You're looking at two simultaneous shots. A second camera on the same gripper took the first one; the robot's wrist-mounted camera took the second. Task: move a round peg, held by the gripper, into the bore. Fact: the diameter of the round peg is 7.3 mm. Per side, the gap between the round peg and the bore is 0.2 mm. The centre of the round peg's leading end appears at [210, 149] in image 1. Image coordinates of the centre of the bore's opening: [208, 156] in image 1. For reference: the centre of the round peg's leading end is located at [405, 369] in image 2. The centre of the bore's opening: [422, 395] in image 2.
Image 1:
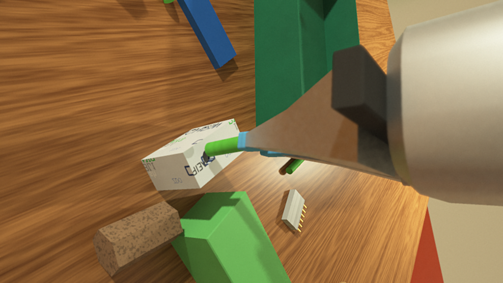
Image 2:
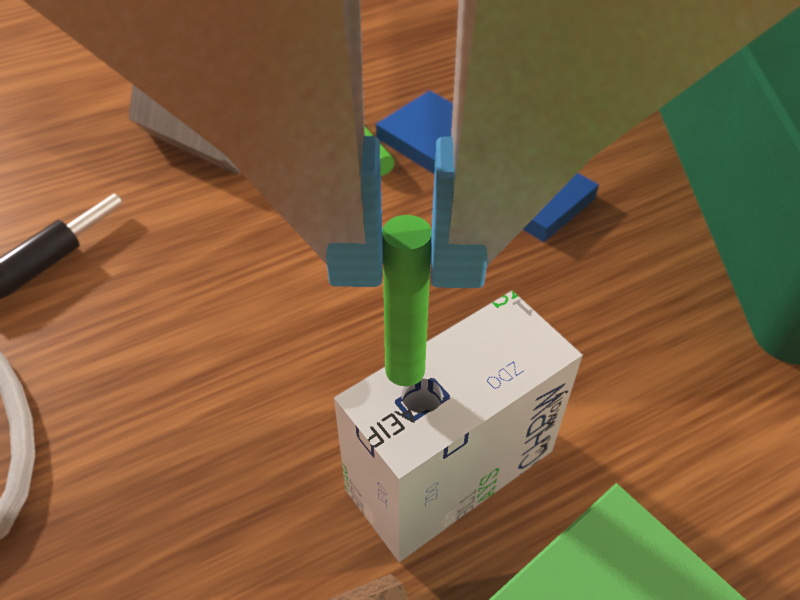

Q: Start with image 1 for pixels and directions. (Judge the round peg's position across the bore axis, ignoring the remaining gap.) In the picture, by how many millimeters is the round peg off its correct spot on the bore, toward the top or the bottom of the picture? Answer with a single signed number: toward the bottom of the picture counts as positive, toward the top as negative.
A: -3.3 mm

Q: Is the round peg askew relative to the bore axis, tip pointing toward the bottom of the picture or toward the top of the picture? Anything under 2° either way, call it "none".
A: none

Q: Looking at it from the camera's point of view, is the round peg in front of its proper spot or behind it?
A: front
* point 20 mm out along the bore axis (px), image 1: [236, 152]
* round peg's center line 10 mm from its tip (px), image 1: [224, 146]
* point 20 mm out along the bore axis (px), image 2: [424, 329]
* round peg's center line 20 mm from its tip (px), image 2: [406, 297]
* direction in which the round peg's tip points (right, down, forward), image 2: [0.00, 0.65, 0.76]
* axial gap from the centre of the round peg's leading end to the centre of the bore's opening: 4.6 mm
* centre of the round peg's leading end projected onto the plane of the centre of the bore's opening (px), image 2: [405, 383]
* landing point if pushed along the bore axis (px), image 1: [203, 150]

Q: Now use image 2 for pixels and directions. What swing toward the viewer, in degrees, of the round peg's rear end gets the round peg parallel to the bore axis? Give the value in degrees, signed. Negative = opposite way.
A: +1
